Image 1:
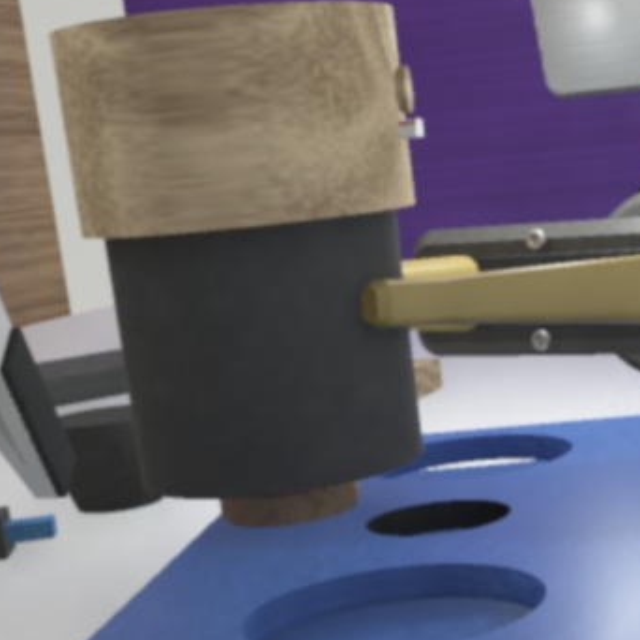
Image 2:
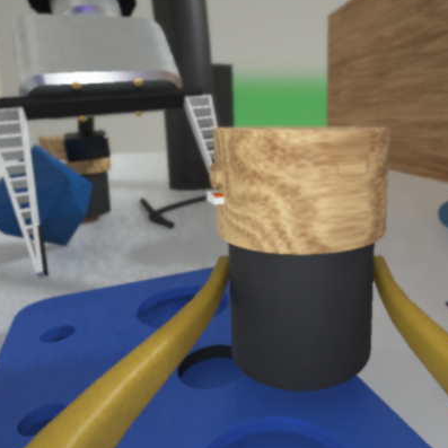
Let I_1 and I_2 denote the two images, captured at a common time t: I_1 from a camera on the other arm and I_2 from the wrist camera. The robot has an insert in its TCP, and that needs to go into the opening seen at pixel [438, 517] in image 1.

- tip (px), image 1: (291, 510)
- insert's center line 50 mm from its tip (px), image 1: (253, 234)
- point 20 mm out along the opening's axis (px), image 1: (425, 403)
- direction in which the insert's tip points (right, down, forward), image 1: [0.09, 0.97, 0.22]
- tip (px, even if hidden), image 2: (301, 363)
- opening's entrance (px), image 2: (213, 365)
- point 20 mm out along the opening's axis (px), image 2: (211, 314)
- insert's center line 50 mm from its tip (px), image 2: (301, 232)
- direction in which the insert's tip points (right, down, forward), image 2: [0.00, 0.99, 0.16]
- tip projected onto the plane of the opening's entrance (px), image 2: (301, 363)
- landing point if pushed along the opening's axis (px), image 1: (291, 511)
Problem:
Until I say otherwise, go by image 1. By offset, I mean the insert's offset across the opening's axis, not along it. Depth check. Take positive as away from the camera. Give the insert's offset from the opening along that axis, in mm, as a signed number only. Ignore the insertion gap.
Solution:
+19.9
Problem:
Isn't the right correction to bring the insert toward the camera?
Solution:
Yes
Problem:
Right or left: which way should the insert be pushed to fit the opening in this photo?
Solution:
It should be pushed to the right.
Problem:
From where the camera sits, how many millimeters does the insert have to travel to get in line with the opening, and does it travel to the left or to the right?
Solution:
25.4 mm, to the right
